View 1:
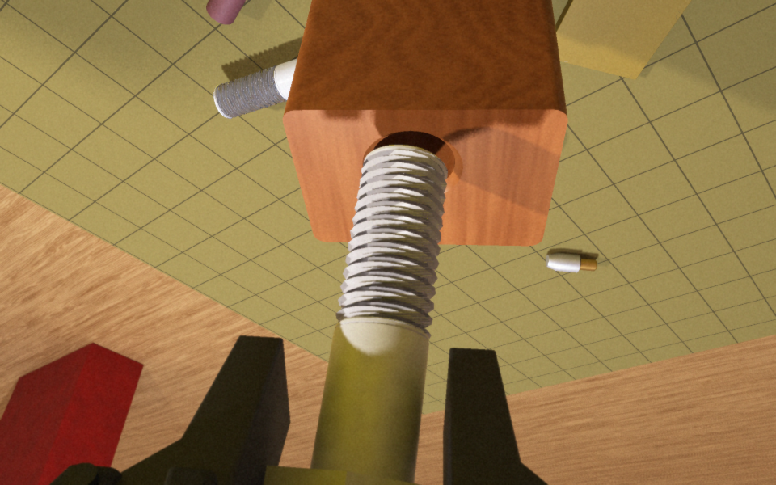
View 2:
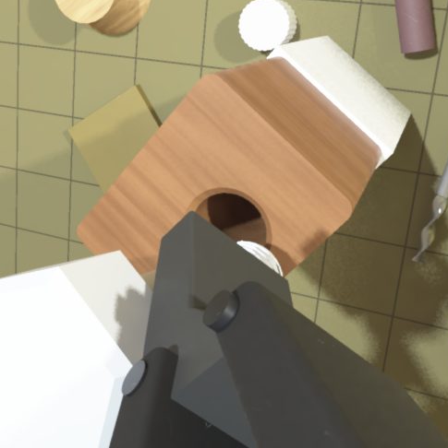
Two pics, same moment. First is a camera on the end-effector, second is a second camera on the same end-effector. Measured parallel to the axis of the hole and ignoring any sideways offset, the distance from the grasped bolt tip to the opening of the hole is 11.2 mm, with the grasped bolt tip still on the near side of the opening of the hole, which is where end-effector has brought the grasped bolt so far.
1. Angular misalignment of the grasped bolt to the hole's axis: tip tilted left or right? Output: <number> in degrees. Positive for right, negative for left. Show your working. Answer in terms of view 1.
Tip at (405, 167)
50 mm back along its center line: (375, 384)
If it were straight, that would be at (389, 369)
The difference has a component of 14.6 px left
At about 5.29 px/mm, that's 14.6 / 5.29 = 2.8 mm
Its tail end leans asin(2.8 / 50) = 3° that way, so its tip points right
Answer: +3
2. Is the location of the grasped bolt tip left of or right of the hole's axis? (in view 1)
Left
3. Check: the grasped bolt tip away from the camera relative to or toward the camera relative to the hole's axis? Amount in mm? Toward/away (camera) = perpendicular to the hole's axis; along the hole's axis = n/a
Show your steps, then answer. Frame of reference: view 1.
View 1: tip at (405, 167), hole at (412, 167)
View 2: tip at (247, 278), hole at (226, 232)
Let g be the gap along the axis, d the offset away from view 1's camera, and s the offset to the right in view 1
s ≈ -1.7 mm
In view 1 it looks 0.0 mm out along the axis: 0.73 g + 0.68 d = 0.0
In view 2 it looks 12.1 mm across the axis (down is positive): -1.0 d - 0.07 s = 12.1
Solving: g = 11.2 mm, d = -12.0 mm
Answer: Toward, 12.0 mm
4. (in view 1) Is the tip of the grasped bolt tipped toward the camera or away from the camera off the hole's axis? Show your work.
If it were straight, the grasped bolt would be seen about 47° from end-on
It's seen about 58° from end-on
Its tail end leans 58 - 47 = 11° away from the camera, so its tip points toward the camera
Answer: Toward
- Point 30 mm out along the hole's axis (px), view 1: (405, 265)
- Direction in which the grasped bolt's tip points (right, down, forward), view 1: [0.13, -0.90, 0.42]
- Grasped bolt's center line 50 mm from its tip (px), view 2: (150, 326)
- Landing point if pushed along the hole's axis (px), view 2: (259, 263)
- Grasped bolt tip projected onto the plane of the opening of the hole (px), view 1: (408, 132)
